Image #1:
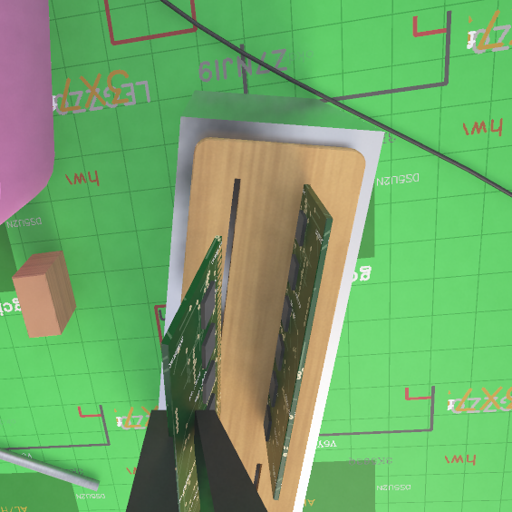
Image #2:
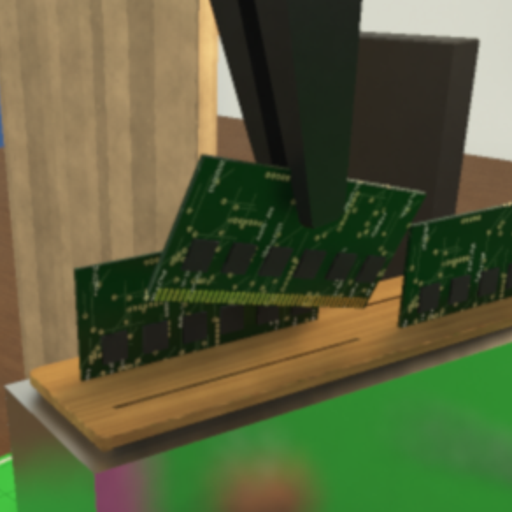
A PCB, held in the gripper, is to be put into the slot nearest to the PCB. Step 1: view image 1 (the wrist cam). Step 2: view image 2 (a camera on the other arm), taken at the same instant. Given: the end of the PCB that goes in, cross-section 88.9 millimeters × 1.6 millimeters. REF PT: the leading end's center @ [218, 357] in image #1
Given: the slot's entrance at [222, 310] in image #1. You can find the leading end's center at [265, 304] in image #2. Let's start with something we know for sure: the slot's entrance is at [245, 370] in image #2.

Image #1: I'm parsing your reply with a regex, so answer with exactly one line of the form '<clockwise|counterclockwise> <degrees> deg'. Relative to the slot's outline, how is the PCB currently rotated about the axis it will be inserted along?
counterclockwise 4 deg

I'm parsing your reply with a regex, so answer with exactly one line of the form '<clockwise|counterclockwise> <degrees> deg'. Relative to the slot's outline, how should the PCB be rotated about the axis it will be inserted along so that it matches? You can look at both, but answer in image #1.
clockwise 4 deg

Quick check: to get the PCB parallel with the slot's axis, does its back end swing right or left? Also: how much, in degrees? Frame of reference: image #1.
right, 16°

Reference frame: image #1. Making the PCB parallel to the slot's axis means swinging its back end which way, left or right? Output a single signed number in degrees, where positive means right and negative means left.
16

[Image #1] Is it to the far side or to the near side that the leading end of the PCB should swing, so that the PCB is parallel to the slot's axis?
far side

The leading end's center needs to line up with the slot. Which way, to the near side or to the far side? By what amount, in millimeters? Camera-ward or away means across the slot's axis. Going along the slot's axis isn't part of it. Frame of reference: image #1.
near side, 5.7 mm

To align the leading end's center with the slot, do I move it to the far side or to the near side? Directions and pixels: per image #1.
near side
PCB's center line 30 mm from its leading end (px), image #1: [187, 439]
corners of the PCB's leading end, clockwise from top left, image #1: [216, 241], [222, 242], [220, 442], [215, 441]
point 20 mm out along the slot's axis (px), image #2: [247, 307]
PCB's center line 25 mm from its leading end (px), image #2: [302, 226]
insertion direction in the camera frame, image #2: [0.02, 0.89, 0.46]
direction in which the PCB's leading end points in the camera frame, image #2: [-0.34, 0.80, 0.50]
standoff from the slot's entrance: 20.1 mm
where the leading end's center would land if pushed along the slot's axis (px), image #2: [262, 367]
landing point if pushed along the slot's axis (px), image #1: [218, 325]
